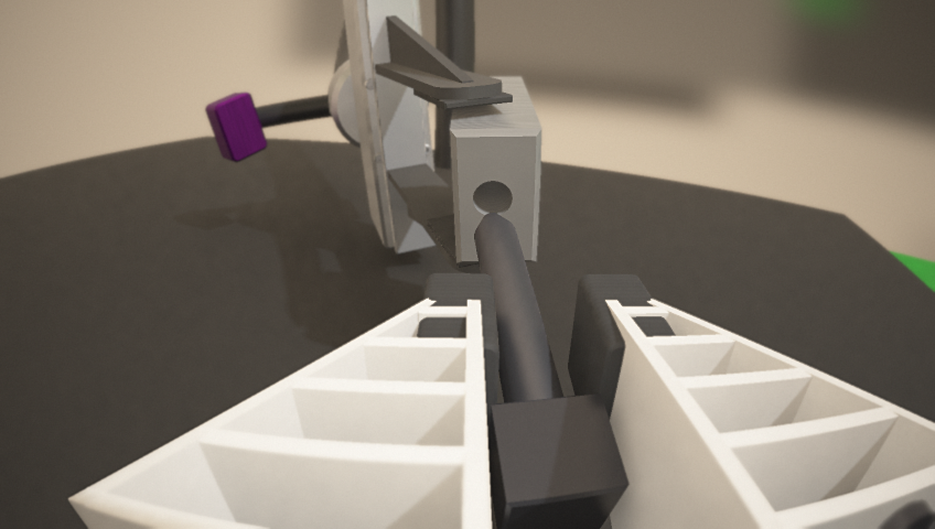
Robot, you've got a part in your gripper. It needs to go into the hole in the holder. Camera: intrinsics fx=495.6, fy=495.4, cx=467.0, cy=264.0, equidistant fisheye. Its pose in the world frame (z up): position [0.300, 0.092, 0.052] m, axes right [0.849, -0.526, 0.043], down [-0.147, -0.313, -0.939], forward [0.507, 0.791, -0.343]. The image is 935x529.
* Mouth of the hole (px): [492, 198]
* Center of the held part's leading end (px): [491, 220]
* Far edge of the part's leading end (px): [492, 228]
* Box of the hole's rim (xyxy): [472, 180, 512, 216]
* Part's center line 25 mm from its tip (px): [510, 297]
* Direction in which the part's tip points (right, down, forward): [-0.10, -0.64, 0.77]
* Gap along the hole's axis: 8 mm
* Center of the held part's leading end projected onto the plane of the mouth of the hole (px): [490, 204]
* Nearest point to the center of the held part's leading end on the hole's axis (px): [493, 215]

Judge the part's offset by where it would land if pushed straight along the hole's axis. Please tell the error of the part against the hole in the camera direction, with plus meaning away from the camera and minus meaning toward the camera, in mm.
+1 mm

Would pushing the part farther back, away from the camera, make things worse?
Yes

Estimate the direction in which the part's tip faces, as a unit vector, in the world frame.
[0.40, 0.86, 0.33]

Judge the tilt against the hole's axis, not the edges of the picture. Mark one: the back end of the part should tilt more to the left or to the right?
left

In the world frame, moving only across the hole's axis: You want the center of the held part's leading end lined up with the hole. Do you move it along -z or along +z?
+z

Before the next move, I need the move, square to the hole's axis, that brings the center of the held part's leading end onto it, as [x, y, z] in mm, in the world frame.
[0.1, -0.5, 1.4]

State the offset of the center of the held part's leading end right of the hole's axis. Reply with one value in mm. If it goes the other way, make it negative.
-1

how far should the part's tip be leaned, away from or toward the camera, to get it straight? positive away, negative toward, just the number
+6°

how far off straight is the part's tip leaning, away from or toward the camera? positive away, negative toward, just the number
-6°
